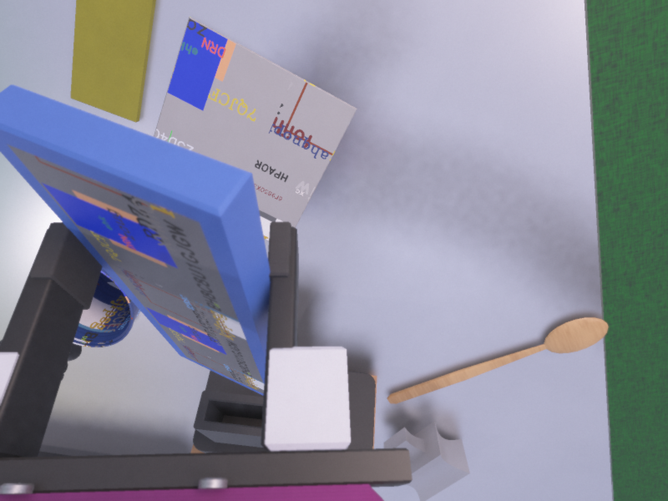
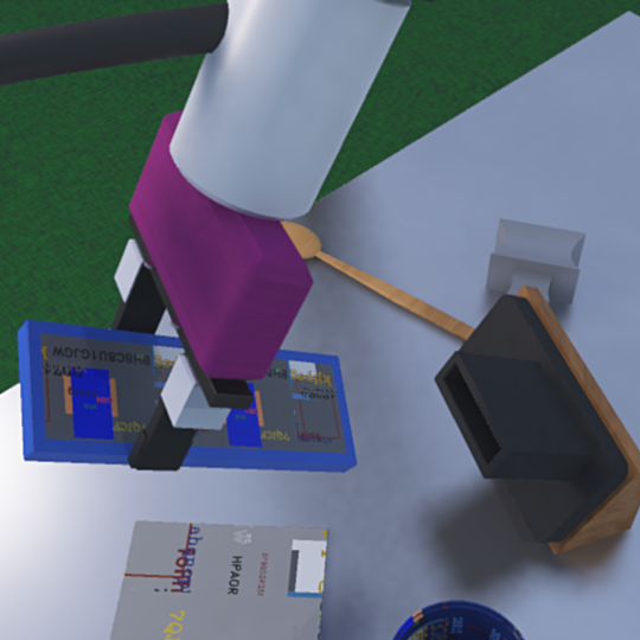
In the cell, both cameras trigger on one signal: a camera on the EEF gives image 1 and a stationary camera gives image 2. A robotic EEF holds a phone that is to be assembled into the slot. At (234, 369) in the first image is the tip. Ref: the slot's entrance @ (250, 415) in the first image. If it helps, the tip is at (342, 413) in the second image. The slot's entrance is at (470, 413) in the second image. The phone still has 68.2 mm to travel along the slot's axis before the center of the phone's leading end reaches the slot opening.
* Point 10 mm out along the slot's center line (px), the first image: (248, 411)
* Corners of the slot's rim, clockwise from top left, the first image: (208, 399), (296, 409), (293, 430), (203, 420)
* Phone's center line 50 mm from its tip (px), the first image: (211, 328)
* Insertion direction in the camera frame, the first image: [-0.03, 0.53, 0.85]
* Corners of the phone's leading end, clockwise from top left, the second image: (328, 365), (338, 358), (357, 463), (346, 470)
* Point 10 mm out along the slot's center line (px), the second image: (453, 411)
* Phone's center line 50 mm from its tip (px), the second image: (240, 405)
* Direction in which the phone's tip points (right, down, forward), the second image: [0.80, 0.10, 0.59]
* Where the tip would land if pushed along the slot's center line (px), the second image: (461, 422)
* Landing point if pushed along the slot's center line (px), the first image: (253, 402)

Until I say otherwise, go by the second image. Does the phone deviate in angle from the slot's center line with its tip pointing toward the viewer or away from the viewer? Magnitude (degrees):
0 degrees

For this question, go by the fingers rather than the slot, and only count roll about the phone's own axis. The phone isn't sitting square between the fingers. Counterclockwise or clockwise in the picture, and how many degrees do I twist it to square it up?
Counterclockwise, 25°

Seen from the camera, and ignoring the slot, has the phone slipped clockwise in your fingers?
Yes

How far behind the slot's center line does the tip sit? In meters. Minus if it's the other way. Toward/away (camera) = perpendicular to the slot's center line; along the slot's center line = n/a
0.0055

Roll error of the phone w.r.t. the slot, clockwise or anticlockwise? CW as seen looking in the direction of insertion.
Clockwise

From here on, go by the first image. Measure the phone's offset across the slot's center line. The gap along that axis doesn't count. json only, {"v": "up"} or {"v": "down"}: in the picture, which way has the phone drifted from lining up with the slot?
{"v": "up"}

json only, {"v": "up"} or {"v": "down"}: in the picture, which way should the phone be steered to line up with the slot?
{"v": "down"}
